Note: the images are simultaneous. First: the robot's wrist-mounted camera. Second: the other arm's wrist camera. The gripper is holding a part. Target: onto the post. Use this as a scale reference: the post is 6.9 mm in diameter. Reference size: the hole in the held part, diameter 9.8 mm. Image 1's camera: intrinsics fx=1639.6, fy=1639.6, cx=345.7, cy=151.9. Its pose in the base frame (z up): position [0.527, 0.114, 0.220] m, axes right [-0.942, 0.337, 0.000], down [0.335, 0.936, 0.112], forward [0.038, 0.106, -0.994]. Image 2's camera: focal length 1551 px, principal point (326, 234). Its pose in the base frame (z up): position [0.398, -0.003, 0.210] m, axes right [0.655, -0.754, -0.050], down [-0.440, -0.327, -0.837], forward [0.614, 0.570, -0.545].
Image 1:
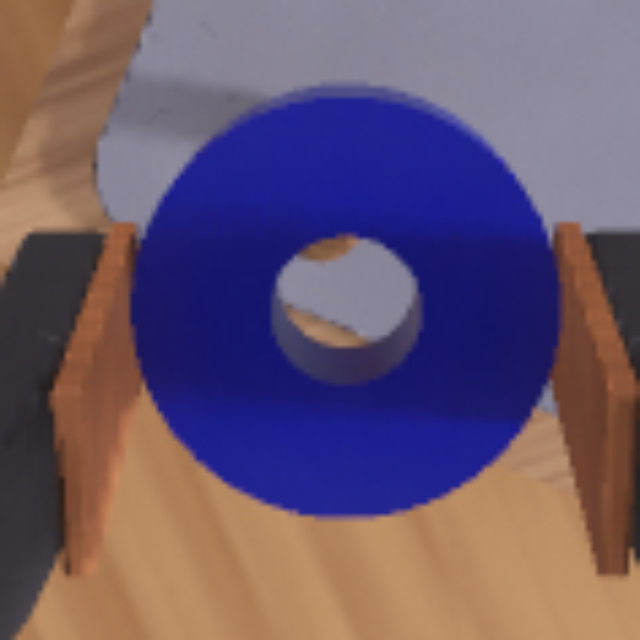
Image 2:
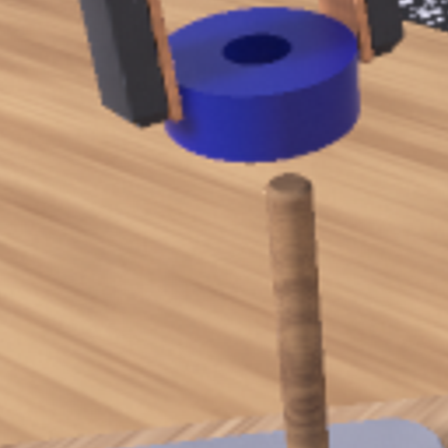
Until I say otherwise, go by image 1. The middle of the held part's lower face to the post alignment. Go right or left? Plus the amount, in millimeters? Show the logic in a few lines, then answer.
Leading end at (346, 279), post at (320, 219)
Gap along the axis ≈ 10.4 mm
Pushed straight on, it lands at (346, 254)
Its miss has a component of 25.7 px right
Scale that way ≈ 12.99 px/mm
Offset = 25.7 / 12.99 = 2.0 mm
Answer: 2.0 mm left
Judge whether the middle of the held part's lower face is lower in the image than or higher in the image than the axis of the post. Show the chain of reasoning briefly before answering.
Leading end at (346, 279), post at (320, 219)
Gap along the axis ≈ 10.4 mm
Pushed straight on, it lands at (346, 254)
Its miss has a component of 34.6 px toward the bottom of the picture
Scale that way ≈ 12.83 px/mm
Offset = 34.6 / 12.83 = 2.7 mm
Answer: lower
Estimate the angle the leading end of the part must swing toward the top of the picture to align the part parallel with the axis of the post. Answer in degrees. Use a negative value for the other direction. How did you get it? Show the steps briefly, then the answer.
Leading end at (346, 279)
10 mm back along its center line: (345, 310)
If it were straight, that would be at (346, 309)
The difference has a component of 1.7 px toward the bottom of the picture
At about 15.19 px/mm, that's 1.7 / 15.19 = 0.1 mm
Its tail end leans asin(0.1 / 10) = 1° that way, so its leading end points toward the top of the picture
Answer: -1
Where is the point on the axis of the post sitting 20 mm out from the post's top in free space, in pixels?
(316, 266)
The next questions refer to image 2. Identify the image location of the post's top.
(288, 182)
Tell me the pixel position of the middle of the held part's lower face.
(262, 114)
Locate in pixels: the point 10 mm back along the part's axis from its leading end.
(257, 50)
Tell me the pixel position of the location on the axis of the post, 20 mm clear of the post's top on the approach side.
(279, 57)
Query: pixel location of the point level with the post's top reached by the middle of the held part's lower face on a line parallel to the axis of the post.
(267, 178)
